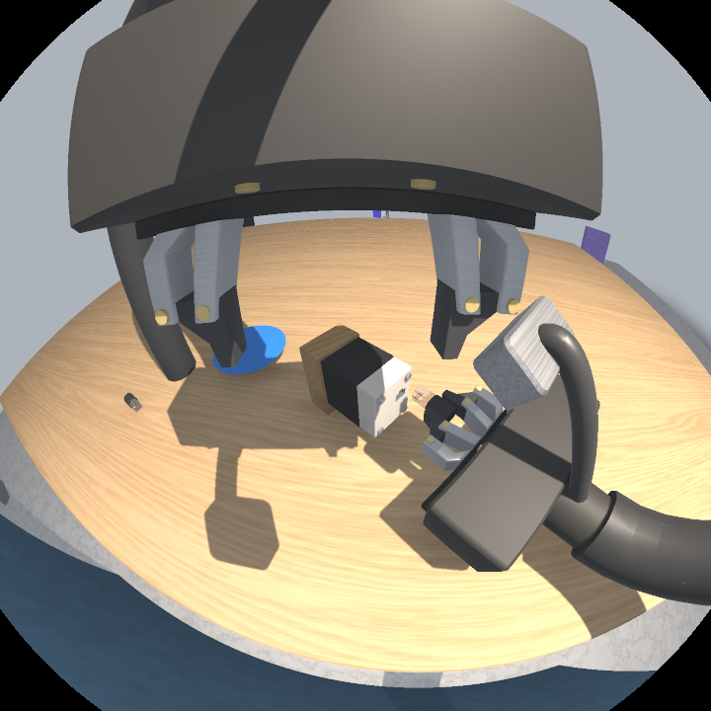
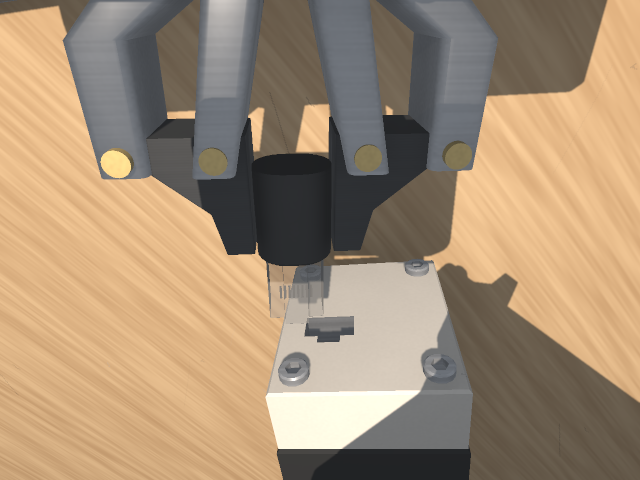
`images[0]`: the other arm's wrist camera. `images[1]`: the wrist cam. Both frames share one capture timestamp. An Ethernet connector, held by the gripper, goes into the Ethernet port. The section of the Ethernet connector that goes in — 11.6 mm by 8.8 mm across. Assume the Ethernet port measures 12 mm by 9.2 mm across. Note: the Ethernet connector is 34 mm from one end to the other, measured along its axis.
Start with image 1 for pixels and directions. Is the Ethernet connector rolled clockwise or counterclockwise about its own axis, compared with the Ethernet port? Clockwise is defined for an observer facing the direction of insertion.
Counterclockwise
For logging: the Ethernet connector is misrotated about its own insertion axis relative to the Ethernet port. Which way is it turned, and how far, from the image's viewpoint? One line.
counterclockwise 8 degrees
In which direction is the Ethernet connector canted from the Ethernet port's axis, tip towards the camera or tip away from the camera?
Away
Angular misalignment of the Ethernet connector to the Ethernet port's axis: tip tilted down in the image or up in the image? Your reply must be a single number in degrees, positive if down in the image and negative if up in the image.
-5
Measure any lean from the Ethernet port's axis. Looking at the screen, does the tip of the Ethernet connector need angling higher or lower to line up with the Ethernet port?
Lower
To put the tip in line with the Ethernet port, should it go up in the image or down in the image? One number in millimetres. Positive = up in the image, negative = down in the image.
-8.4
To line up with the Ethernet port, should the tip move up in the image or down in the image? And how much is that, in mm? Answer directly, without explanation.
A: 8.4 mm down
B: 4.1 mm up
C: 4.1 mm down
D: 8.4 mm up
A
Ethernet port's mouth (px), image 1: (400, 394)
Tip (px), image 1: (416, 391)
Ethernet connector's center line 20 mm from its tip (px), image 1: (436, 406)
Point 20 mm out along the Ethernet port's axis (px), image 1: (421, 407)
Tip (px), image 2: (296, 308)
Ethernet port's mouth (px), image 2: (329, 326)
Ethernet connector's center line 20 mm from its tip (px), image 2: (293, 229)
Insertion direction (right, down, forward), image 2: [0.11, 0.87, 0.47]
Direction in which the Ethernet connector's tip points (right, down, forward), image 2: [0.00, 0.87, 0.49]
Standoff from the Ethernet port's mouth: 10.5 mm
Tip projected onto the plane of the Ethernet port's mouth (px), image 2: (302, 343)
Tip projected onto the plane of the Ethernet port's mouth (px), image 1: (405, 385)
